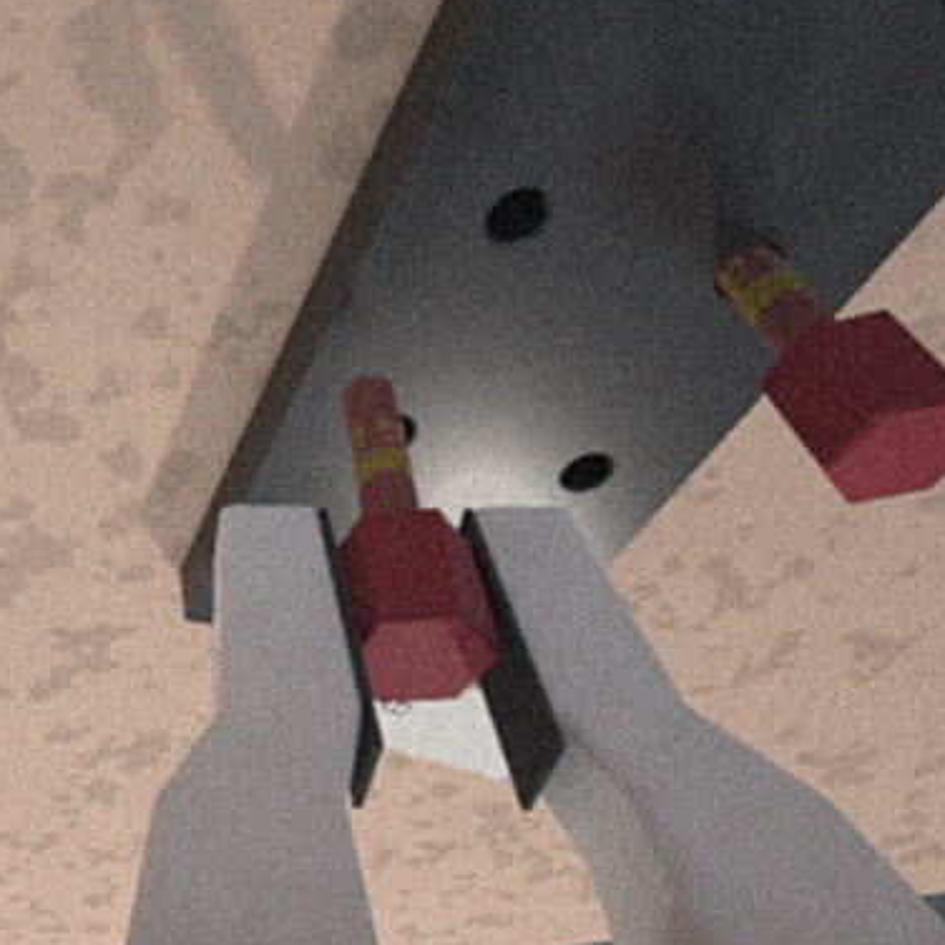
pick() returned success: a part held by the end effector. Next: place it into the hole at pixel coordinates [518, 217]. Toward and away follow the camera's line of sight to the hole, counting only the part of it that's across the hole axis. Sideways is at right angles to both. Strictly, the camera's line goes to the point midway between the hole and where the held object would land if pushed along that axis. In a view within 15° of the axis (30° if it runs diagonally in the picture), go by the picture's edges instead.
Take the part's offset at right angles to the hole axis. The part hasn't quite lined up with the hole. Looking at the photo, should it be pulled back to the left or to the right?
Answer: It should be pulled back to the right.
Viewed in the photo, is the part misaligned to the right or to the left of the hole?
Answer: Left
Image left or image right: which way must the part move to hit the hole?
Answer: Image right
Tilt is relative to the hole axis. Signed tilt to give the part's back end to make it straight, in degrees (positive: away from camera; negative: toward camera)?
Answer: +5°
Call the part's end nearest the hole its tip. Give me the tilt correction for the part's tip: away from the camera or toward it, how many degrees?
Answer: Toward the camera, 5°
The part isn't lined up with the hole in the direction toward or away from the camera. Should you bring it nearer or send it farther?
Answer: Nearer
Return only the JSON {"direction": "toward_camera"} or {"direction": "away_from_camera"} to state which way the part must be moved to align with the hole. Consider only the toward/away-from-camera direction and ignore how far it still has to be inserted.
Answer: {"direction": "toward_camera"}
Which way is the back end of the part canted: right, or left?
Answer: It's canted left.
